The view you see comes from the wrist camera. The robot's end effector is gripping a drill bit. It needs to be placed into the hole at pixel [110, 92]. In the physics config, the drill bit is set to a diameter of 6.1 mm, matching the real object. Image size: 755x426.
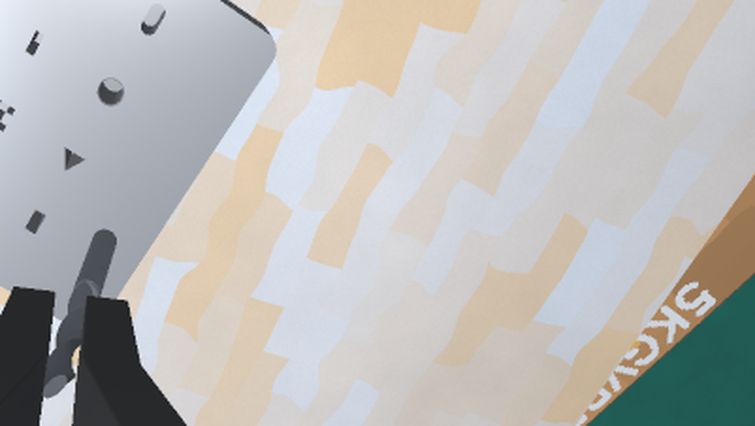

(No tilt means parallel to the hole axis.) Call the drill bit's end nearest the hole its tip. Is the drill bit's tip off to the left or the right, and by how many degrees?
The right, 3°

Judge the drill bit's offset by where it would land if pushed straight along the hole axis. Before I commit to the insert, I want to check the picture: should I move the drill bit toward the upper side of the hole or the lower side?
Move it toward the upper side in the picture.

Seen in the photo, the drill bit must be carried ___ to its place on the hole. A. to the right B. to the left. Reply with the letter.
B

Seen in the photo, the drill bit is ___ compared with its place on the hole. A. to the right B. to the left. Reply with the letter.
A

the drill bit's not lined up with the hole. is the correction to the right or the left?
to the left
